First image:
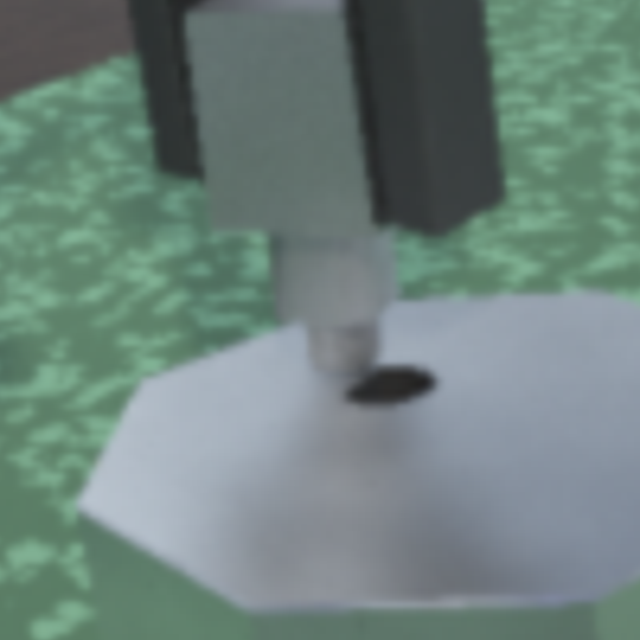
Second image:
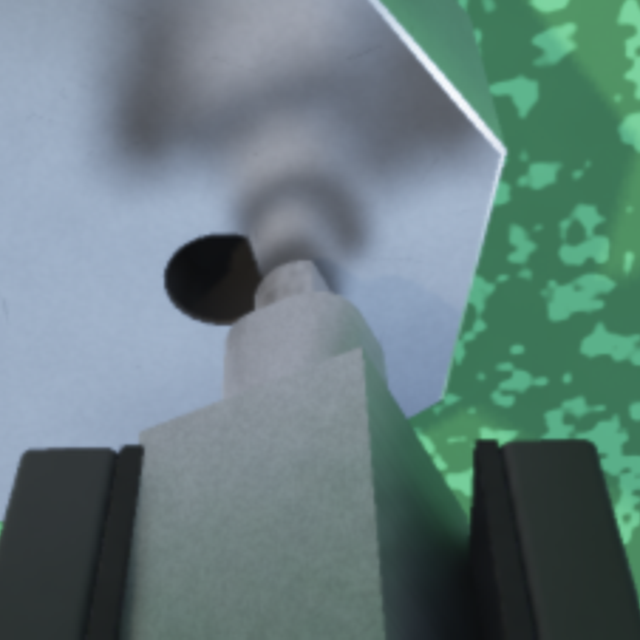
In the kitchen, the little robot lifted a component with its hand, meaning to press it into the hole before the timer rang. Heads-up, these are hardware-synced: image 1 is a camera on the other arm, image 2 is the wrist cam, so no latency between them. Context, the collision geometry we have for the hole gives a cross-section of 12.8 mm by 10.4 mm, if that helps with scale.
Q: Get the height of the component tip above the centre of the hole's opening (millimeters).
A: 2

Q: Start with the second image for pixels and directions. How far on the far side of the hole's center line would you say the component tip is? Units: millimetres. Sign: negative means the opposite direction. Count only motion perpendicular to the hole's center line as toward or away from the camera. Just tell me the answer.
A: 1

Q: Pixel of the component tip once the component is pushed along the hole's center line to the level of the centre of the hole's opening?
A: (304, 285)

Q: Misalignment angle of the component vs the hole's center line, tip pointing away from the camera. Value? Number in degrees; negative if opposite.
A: 0

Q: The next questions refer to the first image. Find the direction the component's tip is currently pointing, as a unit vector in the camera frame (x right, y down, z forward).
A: [0.08, 0.91, 0.40]

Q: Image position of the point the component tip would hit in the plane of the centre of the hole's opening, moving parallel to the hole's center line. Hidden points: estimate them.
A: (344, 368)

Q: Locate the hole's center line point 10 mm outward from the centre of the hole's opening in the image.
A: (380, 315)

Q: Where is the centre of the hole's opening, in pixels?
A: (387, 385)

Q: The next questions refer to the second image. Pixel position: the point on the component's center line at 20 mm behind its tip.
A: (308, 455)

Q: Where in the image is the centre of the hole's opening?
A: (223, 280)

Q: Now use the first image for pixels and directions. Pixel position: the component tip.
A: (343, 356)

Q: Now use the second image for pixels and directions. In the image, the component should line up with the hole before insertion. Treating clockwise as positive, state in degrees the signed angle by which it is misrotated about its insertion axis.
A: -11°

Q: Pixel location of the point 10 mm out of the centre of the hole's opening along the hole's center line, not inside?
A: (219, 351)

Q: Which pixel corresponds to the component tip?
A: (304, 297)

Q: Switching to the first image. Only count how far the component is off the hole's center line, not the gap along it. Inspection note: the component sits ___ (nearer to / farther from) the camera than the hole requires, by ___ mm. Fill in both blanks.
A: Farther from, 7 mm

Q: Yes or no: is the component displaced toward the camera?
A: No
